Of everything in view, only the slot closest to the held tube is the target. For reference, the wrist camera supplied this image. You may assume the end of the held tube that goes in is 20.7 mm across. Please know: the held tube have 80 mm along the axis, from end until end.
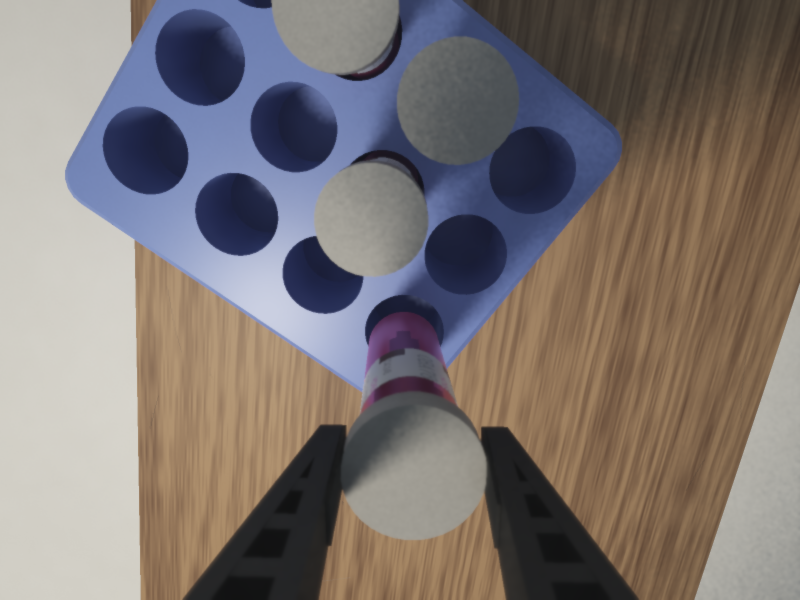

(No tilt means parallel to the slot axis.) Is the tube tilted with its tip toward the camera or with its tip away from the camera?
It's tilted 6° with its tip away from the camera.
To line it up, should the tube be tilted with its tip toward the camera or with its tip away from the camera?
Tilt it 6° with its tip toward the camera.
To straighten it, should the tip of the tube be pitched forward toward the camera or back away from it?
The tip should be pitched forward toward the camera.
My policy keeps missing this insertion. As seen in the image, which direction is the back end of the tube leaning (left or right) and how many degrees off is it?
Right, 2 degrees
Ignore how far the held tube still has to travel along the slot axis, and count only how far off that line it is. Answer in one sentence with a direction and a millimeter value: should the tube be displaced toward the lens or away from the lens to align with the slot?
It should be displaced 1.7 mm toward the lens.
